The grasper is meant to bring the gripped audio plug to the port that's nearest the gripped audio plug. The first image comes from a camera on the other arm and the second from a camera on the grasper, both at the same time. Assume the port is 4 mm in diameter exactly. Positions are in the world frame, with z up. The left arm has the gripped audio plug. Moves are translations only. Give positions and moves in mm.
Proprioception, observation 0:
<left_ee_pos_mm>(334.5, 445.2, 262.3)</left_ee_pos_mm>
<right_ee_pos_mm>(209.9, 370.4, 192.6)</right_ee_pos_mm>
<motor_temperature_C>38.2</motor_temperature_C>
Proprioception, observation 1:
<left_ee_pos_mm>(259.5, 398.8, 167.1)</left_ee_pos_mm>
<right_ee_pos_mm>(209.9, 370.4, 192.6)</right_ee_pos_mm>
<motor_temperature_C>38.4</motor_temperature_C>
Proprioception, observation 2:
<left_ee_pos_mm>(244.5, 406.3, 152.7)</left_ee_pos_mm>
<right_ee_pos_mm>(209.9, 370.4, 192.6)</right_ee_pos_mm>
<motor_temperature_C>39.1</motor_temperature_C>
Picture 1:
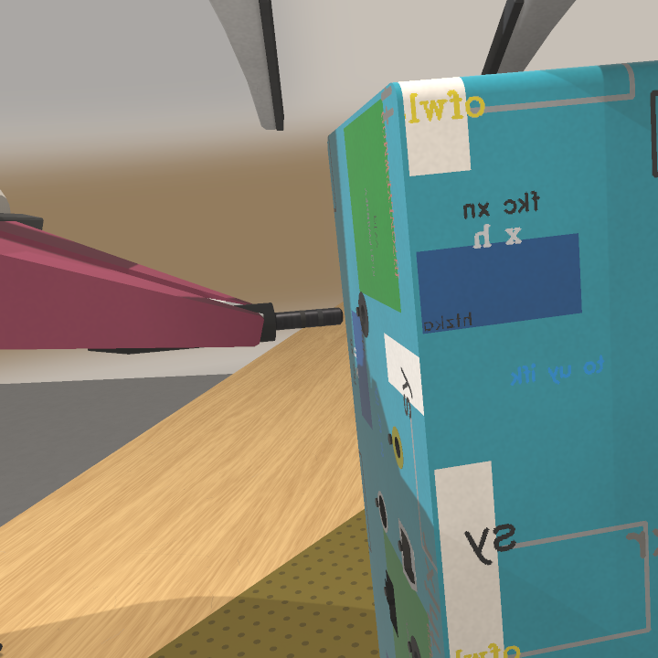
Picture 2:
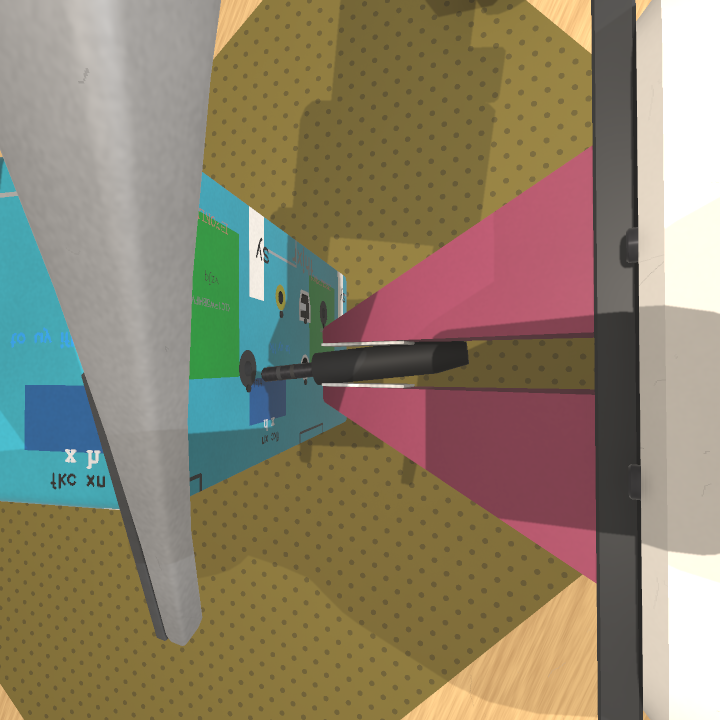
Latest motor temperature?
39.1 C
